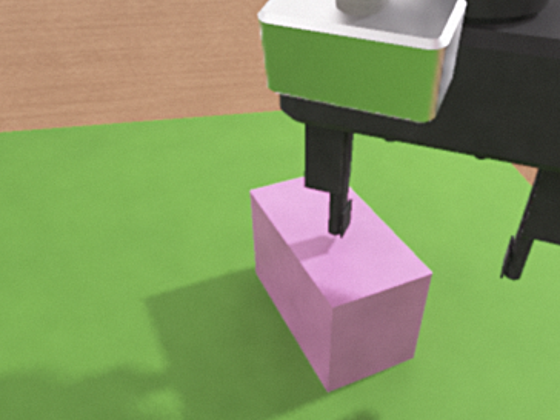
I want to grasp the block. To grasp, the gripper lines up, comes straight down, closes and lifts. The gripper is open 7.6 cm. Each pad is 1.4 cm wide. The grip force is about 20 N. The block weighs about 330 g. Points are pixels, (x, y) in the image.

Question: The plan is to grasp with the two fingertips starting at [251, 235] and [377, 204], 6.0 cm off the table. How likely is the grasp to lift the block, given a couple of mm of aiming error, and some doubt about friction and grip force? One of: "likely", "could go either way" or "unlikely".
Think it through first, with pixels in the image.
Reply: Way in: clear.
The fingers overlap it by 0.4 cm from their tips.
Width at the pads: 5.4 cm
Once gripped, the pads press on it head-on.
Weight: about 330 g
Center of mass: [330, 272], 1.5 cm horizontally from the middle of where it's gripped
The pads can hold that.
Answer: likely
